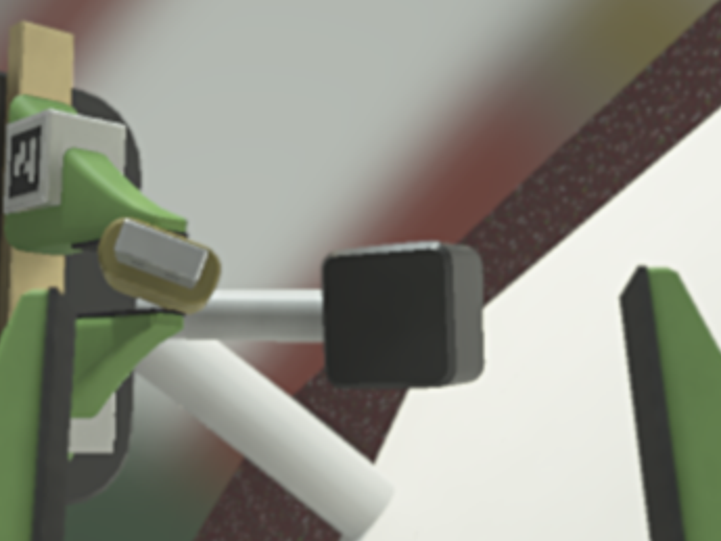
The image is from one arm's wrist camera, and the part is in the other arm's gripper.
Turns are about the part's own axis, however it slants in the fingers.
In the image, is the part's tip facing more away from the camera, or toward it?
toward

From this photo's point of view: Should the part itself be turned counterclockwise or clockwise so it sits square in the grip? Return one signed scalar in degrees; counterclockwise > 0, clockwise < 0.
18

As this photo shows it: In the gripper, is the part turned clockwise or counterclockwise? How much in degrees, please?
clockwise, 18°

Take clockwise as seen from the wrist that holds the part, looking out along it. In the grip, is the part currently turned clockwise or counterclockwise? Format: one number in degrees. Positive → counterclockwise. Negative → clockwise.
18
